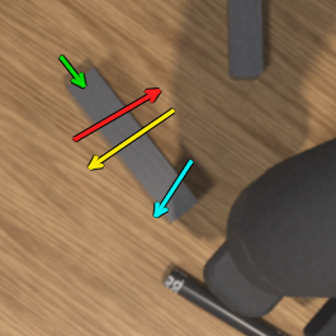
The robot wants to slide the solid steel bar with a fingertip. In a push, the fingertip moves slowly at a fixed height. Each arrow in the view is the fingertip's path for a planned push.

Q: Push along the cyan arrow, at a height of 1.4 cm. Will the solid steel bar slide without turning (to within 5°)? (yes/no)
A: no
